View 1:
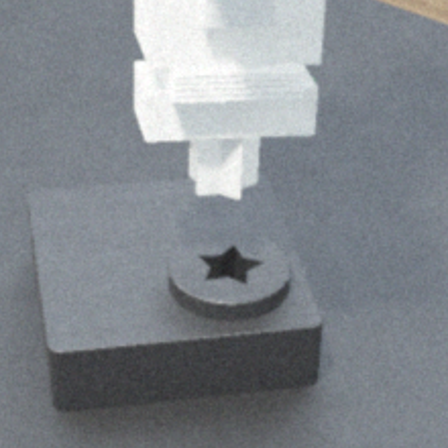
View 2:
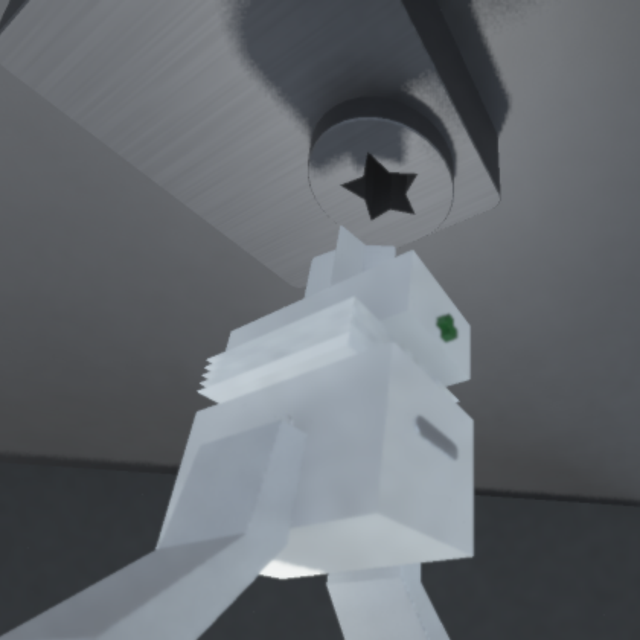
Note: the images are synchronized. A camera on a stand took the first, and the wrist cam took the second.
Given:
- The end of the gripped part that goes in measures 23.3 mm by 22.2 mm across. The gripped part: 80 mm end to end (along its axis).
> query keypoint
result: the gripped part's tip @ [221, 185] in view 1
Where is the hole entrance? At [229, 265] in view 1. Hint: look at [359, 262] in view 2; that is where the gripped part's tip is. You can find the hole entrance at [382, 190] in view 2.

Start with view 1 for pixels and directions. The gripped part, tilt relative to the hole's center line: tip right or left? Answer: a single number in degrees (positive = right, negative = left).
-1
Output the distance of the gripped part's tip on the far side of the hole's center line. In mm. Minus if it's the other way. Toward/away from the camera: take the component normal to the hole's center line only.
4.9
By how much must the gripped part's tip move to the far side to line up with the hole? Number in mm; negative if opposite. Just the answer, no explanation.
-4.9
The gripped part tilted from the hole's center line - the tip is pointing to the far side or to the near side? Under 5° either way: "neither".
near side
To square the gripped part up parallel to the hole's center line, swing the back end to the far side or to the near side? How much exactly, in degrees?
near side, 7°
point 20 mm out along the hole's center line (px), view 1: [230, 217]
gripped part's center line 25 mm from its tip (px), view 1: [224, 116]
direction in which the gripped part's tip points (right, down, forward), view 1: [-0.07, 0.82, 0.57]
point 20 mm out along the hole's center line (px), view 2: [379, 244]
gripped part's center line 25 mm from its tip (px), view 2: [348, 334]
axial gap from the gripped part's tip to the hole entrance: 29.8 mm
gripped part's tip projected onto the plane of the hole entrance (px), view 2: [365, 179]
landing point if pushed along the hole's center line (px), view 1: [220, 257]
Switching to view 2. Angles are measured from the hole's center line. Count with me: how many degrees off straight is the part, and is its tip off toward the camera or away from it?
6 degrees, away from the camera.
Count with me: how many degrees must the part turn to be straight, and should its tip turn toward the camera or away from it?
6 degrees, toward the camera.
